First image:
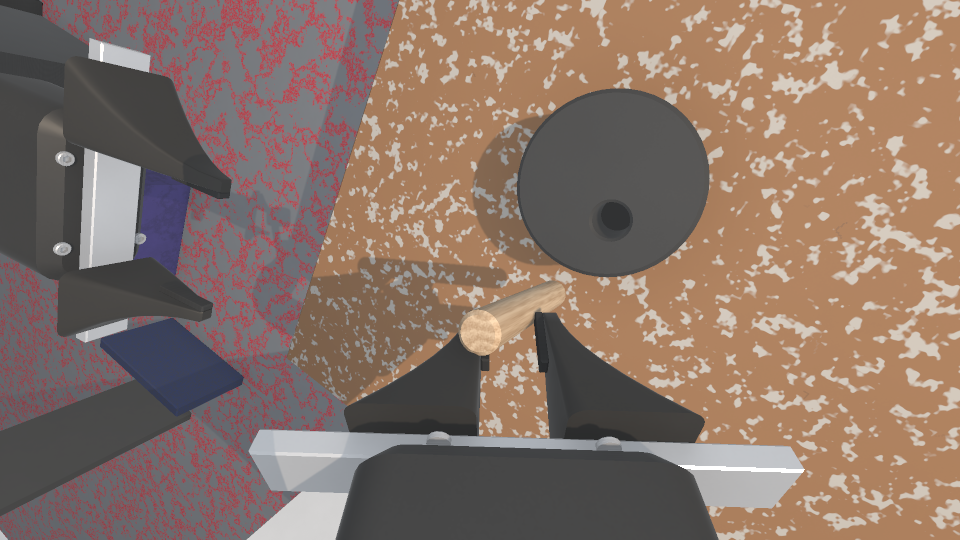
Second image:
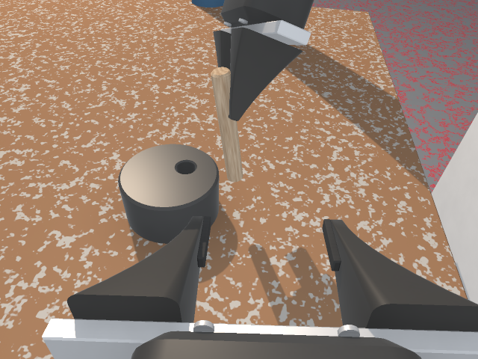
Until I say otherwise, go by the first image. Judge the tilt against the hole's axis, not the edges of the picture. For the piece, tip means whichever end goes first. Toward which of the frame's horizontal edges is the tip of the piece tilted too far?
Toward the bottom edge

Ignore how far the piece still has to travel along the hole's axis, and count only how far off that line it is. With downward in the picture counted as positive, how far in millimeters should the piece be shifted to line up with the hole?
-33.1 mm

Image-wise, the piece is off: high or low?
Low

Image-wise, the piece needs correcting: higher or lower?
Higher

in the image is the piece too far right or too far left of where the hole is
too far left
